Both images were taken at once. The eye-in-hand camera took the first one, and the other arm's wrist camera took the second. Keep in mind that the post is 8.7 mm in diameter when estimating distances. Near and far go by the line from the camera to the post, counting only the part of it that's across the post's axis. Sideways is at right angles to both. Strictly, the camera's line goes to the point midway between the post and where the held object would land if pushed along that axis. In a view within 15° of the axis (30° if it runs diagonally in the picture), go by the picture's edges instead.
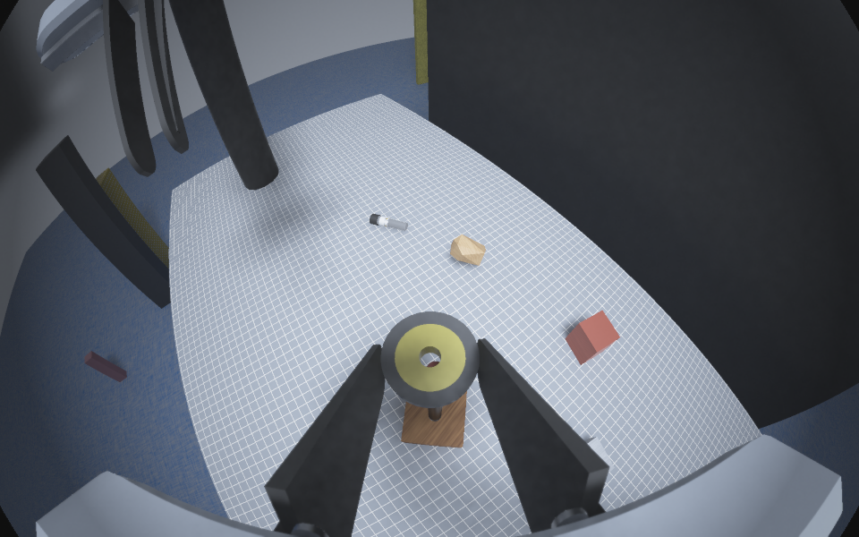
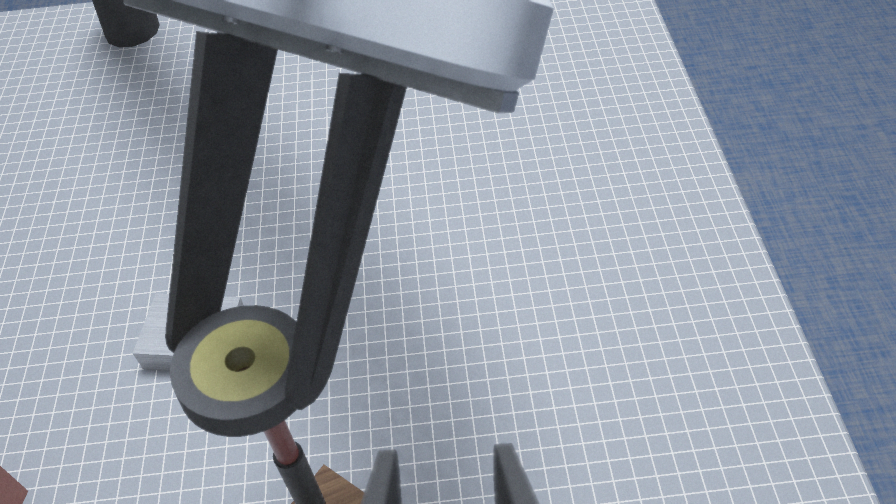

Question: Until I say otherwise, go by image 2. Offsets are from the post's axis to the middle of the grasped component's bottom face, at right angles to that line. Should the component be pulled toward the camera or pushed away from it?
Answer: pushed
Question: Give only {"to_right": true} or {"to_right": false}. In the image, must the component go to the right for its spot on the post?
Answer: {"to_right": true}
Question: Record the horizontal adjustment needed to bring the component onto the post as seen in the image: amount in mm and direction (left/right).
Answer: 1.4 mm right
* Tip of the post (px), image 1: (435, 369)
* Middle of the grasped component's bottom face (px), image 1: (430, 362)
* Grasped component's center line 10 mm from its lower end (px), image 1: (430, 357)
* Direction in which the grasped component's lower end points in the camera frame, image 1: [0.02, 0.52, 0.85]
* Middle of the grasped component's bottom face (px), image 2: (247, 378)
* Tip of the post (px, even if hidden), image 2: (248, 371)
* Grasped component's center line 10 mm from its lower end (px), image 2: (240, 361)
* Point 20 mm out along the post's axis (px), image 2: (232, 338)
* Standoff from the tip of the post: 1.6 mm
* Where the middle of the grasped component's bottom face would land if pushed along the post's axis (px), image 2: (248, 381)
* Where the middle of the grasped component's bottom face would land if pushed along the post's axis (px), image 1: (430, 363)
